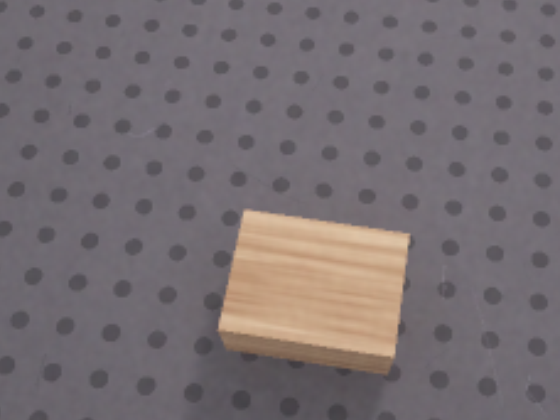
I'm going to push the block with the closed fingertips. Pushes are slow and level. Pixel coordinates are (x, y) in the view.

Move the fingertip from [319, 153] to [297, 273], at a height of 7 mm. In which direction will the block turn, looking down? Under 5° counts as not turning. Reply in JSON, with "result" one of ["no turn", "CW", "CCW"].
{"result": "CCW"}
